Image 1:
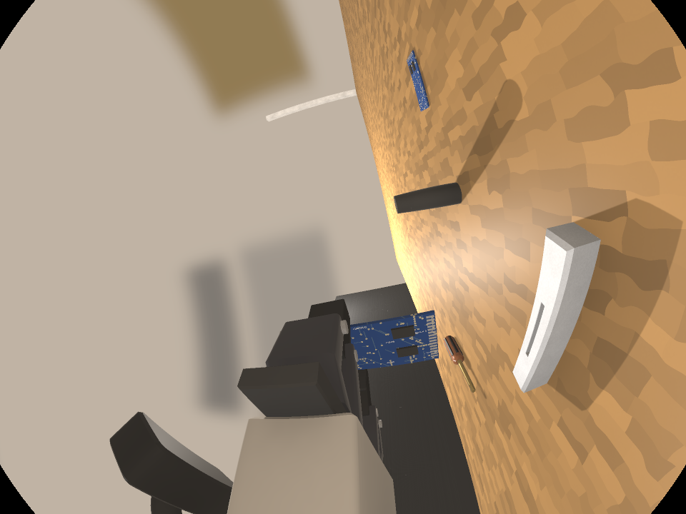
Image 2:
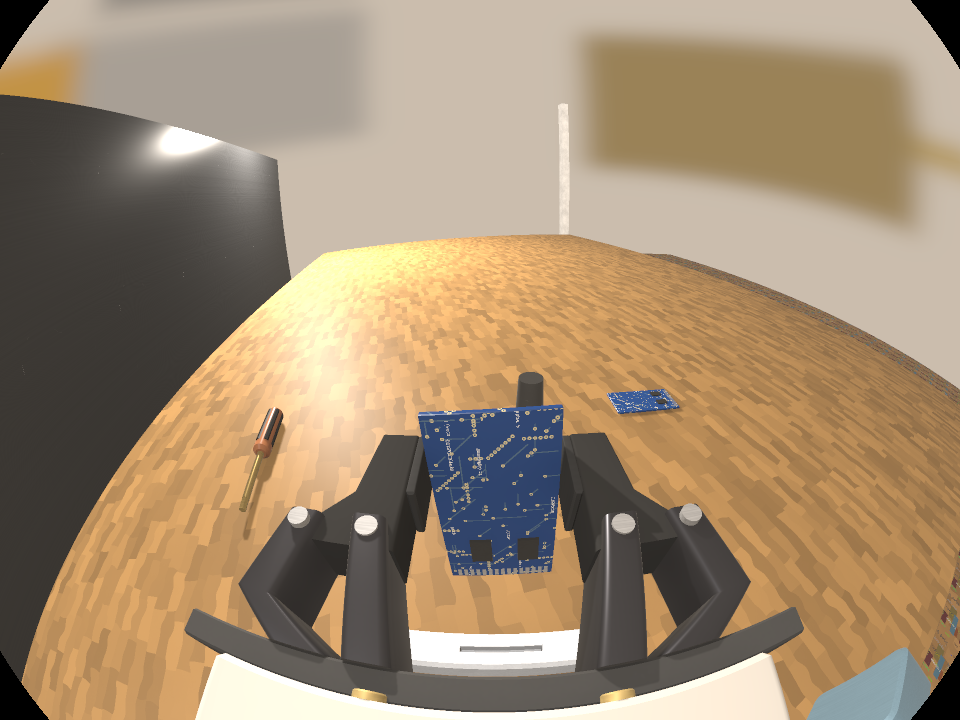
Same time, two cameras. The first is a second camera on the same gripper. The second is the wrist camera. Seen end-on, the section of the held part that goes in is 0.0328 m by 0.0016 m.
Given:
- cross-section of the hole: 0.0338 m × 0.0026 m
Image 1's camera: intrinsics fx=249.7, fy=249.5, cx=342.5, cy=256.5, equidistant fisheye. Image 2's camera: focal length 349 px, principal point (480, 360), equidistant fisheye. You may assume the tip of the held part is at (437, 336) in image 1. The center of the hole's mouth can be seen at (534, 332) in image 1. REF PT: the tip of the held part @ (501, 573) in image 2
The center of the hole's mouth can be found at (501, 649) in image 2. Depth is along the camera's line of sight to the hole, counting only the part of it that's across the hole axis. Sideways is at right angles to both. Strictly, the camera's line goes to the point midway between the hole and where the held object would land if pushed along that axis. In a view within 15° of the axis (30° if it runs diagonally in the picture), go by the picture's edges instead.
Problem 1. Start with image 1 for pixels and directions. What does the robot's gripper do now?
Tilt the held part's tail end 5° to the near side, pivoting on its tip. Move the held part 11.0 mm toward the bottom of the picture and 9.6 mm to the near side. Then guide it straight in.

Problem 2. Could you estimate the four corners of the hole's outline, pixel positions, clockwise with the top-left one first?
(541, 302), (544, 306), (527, 356), (525, 353)

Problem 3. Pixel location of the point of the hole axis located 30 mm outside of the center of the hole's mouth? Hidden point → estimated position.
(478, 350)

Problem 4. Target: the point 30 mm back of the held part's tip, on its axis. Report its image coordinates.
(375, 346)

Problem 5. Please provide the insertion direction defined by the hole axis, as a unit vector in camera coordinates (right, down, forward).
[0.97, -0.20, -0.16]

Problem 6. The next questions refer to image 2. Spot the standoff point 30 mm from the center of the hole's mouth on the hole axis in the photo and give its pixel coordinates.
(503, 627)

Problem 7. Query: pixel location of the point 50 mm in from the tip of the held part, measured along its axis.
(493, 460)

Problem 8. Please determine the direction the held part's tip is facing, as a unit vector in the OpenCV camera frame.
[0.08, 0.93, 0.37]

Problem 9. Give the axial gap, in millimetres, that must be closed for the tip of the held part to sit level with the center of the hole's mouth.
45.5 mm

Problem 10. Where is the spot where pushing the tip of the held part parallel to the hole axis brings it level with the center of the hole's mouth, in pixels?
(500, 619)

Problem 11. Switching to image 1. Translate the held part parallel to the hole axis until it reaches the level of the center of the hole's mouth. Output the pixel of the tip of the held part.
(520, 313)
